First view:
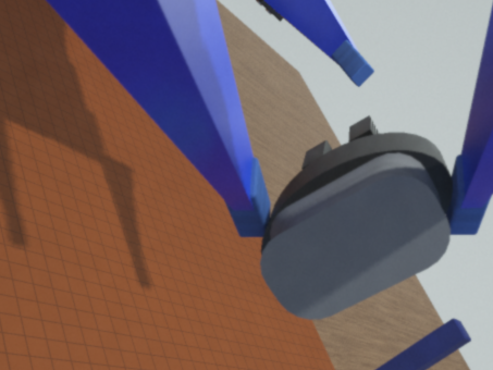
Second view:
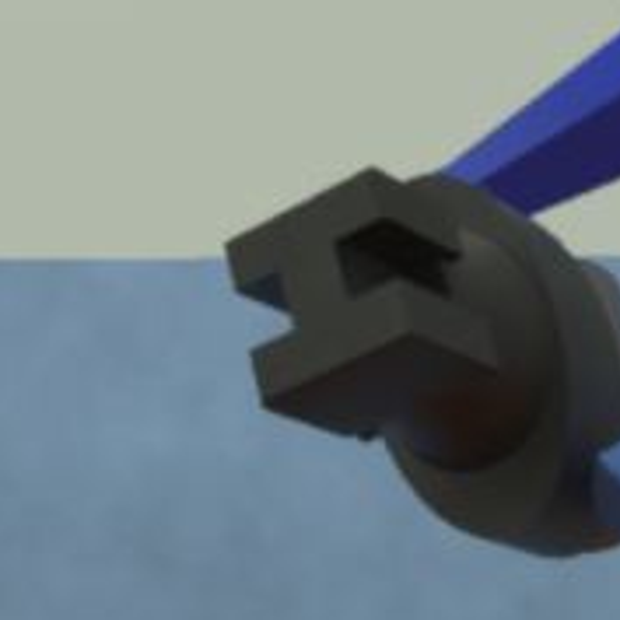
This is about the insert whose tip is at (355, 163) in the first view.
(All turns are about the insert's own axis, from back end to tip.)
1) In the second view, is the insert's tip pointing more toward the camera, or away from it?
Toward
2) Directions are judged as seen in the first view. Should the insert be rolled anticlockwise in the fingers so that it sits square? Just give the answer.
No
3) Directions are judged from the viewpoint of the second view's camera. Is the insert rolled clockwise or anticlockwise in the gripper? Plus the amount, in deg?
Clockwise, 29°
